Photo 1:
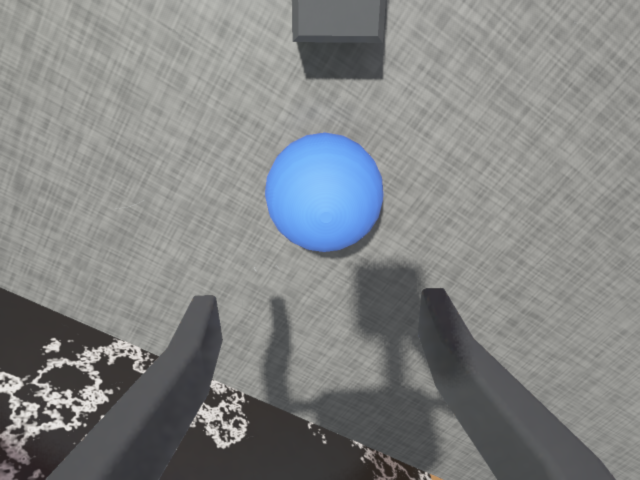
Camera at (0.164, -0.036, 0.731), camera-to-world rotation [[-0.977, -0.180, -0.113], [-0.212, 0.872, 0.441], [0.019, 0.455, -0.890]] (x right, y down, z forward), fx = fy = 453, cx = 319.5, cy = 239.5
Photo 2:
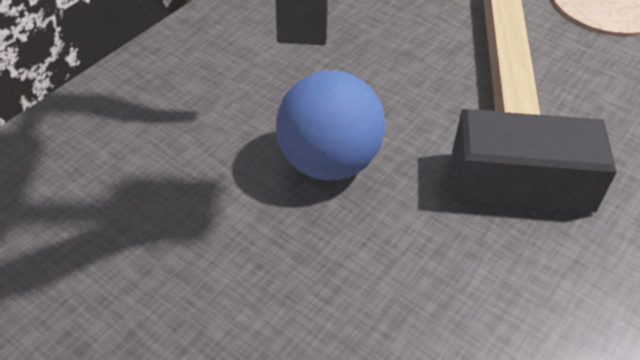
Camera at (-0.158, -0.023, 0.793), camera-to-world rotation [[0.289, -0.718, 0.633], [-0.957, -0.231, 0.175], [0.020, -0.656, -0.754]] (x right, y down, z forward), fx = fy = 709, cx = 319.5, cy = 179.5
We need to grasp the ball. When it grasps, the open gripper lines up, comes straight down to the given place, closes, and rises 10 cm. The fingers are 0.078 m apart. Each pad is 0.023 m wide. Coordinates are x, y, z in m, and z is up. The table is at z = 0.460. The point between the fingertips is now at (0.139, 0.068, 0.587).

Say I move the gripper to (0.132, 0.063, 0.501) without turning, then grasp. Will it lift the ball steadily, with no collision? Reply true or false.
true

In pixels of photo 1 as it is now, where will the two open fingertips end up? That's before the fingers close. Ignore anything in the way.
(261, 220) and (401, 216)
